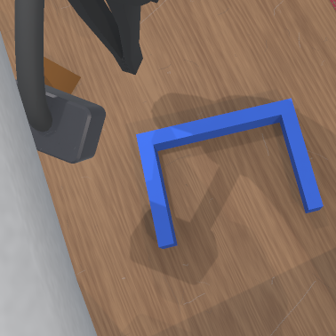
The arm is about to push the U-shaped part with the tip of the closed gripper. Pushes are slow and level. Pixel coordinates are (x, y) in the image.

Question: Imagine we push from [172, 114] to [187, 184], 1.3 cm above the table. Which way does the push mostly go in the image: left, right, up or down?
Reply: down

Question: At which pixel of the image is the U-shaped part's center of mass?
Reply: [224, 155]

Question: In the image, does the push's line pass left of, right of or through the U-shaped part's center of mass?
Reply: Left of it

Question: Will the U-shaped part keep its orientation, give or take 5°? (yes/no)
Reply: no
